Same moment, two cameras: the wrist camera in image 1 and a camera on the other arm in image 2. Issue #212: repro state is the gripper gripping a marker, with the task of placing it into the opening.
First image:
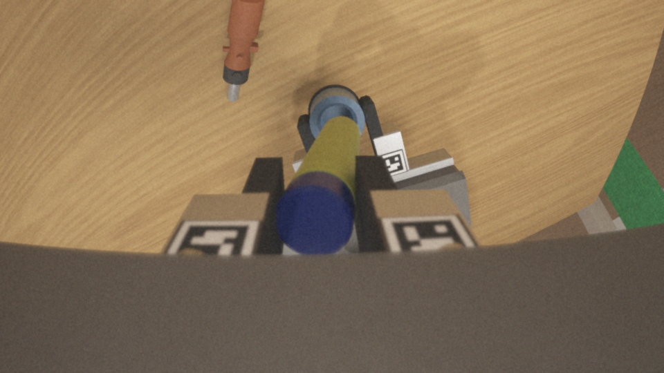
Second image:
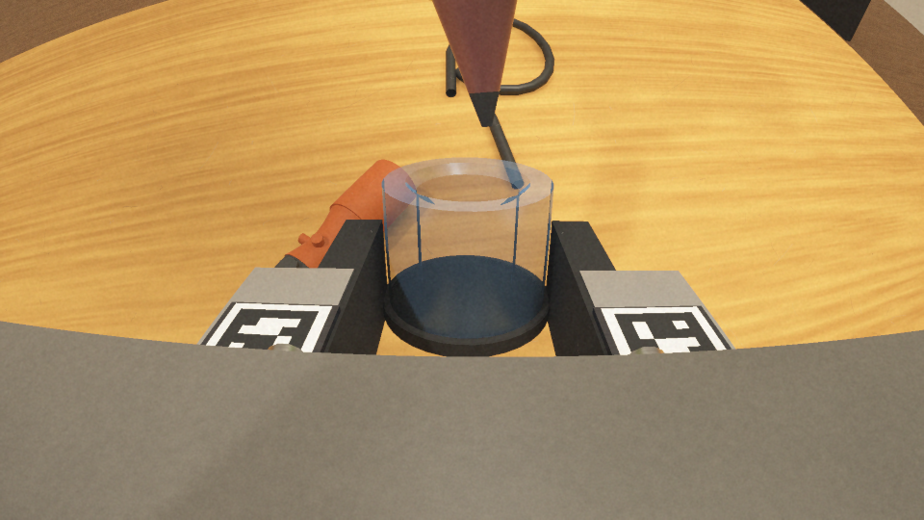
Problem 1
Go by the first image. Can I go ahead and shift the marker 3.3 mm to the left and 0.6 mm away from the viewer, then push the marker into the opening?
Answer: Not yet. Tilt the marker's rear end 6 deg to the right and 8 deg away from the viewer, pivoting on its leading end. Then make that move, and guide it straight in.
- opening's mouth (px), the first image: (337, 122)
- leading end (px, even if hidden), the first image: (344, 125)
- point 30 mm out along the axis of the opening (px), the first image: (340, 139)
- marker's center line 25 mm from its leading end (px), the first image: (340, 135)
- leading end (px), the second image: (486, 126)
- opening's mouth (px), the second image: (467, 179)
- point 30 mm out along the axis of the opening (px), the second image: (469, 18)
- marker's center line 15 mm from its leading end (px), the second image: (479, 45)
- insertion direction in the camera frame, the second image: [-0.01, 0.89, 0.46]
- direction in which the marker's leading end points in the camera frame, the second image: [0.09, 0.94, 0.33]
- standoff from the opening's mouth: 10.3 mm
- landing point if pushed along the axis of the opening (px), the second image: (485, 179)
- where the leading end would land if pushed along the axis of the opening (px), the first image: (342, 120)
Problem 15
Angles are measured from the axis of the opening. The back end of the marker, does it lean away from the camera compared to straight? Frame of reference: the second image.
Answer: Yes
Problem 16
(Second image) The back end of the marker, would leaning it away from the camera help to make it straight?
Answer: No
